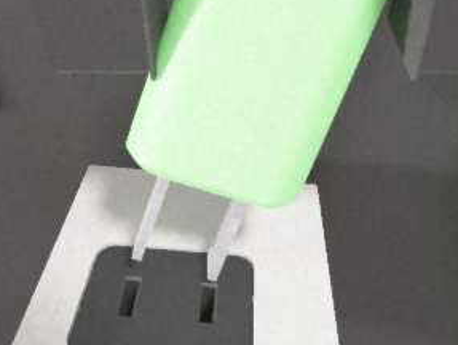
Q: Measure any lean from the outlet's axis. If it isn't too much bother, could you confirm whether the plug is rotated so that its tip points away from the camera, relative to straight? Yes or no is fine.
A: No
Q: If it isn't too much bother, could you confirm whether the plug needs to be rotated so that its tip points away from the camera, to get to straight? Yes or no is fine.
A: Yes
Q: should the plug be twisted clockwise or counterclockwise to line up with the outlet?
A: clockwise
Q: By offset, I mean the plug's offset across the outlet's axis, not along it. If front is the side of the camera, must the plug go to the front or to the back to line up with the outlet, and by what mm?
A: To the front, 5 mm.
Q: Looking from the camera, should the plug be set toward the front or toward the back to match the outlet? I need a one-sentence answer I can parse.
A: It should be set toward the front.
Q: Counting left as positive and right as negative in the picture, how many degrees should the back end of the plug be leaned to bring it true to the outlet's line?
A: 16°
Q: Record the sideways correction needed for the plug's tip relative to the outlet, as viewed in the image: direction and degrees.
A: Right, 16°
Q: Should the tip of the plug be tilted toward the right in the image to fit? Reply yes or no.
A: yes
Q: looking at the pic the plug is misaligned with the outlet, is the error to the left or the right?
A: to the right
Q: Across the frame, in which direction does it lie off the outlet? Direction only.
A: right
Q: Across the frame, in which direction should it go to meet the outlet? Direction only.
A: left
